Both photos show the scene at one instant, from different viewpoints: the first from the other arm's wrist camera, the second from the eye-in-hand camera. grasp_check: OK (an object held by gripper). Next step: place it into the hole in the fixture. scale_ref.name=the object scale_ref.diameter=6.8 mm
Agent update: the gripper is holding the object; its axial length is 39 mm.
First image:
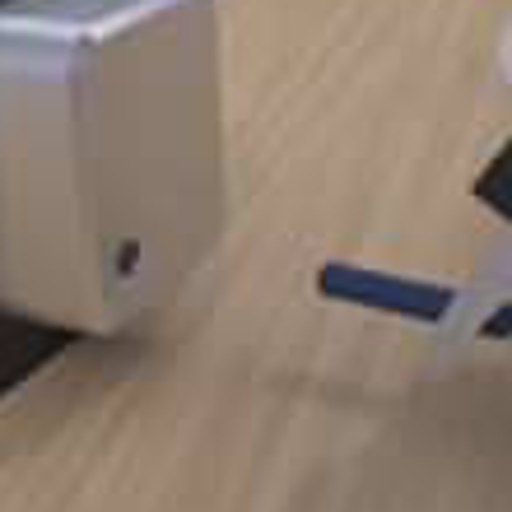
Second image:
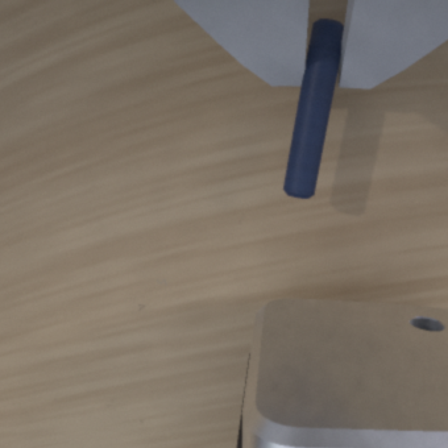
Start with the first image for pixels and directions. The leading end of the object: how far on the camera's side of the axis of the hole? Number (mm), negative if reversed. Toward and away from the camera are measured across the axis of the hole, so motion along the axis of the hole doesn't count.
-31

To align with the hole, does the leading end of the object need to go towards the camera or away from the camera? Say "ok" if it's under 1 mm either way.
Towards

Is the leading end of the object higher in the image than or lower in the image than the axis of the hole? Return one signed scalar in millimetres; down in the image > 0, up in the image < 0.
-3

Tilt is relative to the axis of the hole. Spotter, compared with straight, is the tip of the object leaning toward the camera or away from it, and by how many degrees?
Away from the camera, 6°

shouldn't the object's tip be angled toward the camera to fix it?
yes

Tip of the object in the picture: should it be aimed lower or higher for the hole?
lower

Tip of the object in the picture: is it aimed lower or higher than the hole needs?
higher
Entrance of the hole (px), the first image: (129, 258)
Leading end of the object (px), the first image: (322, 277)
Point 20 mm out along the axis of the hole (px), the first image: (233, 277)
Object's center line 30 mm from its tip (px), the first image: (467, 312)
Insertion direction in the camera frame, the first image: [-0.93, -0.15, 0.32]
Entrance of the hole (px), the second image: (427, 323)
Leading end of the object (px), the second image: (297, 196)
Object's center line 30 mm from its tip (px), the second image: (322, 61)
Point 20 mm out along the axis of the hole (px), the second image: (441, 232)
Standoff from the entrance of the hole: 23 mm
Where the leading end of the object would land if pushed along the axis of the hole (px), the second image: (292, 297)
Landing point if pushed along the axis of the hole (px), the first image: (212, 257)
